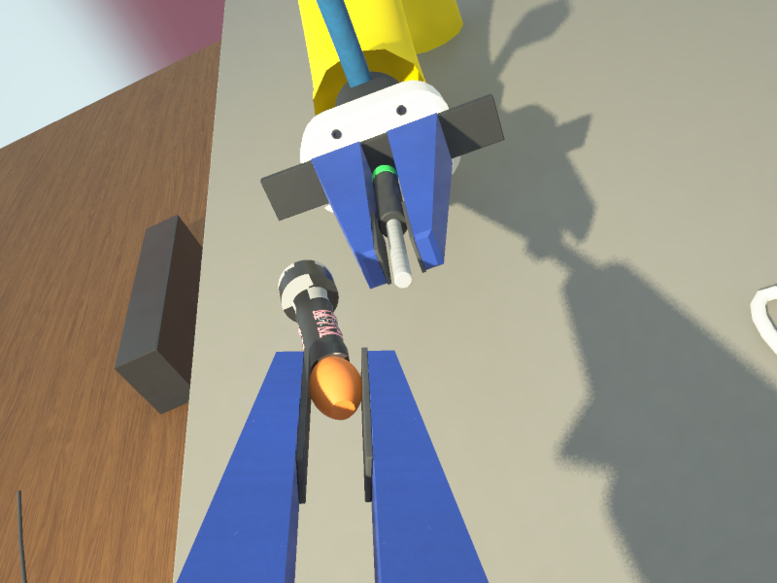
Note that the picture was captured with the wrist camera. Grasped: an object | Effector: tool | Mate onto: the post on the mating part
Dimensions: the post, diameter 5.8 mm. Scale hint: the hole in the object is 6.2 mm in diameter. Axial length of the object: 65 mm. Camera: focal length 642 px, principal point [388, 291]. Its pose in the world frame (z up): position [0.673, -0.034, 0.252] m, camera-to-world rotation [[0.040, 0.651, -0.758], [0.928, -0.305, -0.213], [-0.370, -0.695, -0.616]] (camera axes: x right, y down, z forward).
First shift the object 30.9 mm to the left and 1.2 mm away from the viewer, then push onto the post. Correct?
No. That move goes the wrong way. Swing the object's tail end 10° to the left, pivoting on its leading end. Move the object 30.9 mm to the right and 1.2 mm away from the viewer. Then guide it straight on.
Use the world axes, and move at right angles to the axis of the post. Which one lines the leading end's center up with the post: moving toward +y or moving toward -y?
+y
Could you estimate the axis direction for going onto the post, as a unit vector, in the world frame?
[-0.98, -0.10, -0.18]
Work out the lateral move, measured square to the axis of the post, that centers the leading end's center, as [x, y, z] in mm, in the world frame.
[-0.5, 28.3, -12.7]
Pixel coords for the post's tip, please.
[403, 280]
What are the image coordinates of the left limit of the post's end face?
[395, 281]
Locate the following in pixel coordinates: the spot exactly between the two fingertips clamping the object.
[336, 368]
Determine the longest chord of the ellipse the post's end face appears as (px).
16
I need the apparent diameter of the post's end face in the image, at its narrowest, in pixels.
14
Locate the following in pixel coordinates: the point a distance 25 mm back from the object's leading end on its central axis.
[317, 323]
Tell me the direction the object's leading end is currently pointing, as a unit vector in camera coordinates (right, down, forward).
[-0.24, -0.45, 0.86]
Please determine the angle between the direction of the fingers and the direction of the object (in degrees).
12
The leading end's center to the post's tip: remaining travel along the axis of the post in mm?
2.3 mm
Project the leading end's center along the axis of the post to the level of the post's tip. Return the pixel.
[306, 281]
